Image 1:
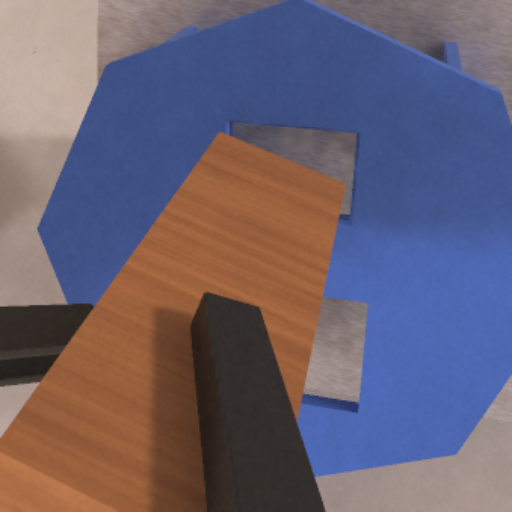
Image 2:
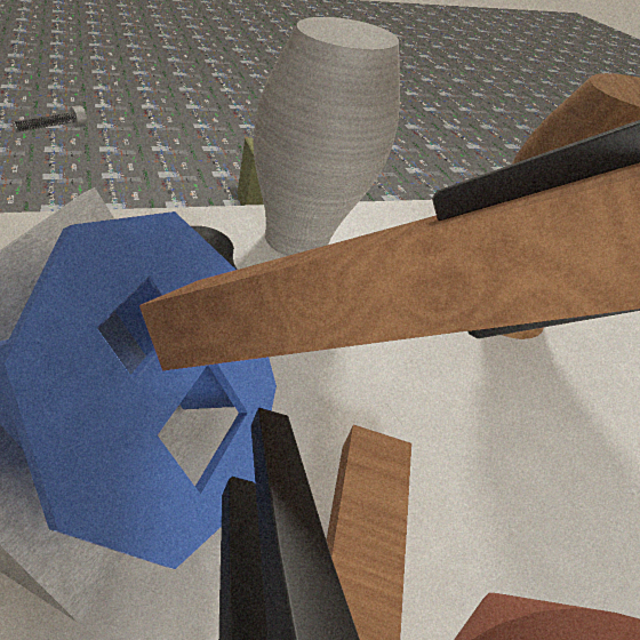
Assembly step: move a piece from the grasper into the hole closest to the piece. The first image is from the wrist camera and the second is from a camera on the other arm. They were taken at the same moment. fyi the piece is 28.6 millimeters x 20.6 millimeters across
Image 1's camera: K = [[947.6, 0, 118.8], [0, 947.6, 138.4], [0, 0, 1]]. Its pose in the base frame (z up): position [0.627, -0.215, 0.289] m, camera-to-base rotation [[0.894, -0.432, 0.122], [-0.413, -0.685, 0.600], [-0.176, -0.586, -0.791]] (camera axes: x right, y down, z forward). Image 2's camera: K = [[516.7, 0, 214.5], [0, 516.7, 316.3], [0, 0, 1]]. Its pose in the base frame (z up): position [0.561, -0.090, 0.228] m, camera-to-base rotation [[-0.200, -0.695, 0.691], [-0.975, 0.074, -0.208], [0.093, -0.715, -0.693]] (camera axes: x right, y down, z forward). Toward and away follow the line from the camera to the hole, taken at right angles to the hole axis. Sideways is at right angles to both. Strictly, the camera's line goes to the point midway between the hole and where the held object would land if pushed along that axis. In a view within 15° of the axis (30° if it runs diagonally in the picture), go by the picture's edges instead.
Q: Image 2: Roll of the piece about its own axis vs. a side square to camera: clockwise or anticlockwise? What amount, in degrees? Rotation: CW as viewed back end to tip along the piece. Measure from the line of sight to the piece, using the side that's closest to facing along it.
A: 11 deg anticlockwise

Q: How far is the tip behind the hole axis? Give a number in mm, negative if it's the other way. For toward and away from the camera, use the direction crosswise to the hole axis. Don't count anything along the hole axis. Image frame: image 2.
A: -2.4

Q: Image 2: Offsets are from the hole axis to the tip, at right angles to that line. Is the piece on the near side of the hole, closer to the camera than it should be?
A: Yes

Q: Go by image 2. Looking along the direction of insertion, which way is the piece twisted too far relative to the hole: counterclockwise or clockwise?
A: clockwise

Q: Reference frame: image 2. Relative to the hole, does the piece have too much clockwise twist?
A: Yes.

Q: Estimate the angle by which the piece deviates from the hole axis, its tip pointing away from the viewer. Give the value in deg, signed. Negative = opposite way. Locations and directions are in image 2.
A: -1
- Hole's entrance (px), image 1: (288,172)
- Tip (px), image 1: (264,198)
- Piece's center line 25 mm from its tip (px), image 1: (245,241)
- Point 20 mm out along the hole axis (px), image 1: (276,199)
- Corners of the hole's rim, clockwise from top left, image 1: (229,123), (356,134), (349,221), (225,207)
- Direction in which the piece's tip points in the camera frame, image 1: [0.28, -0.27, 0.92]
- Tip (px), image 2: (181,323)
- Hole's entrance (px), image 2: (142,327)
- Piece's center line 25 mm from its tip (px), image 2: (244,309)
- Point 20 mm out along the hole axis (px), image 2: (184,318)
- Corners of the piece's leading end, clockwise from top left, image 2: (139,305), (198,280), (217,338), (162,370)
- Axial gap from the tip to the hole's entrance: 20.6 mm
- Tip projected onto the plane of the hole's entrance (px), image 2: (138,331)
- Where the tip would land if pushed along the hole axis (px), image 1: (277,170)
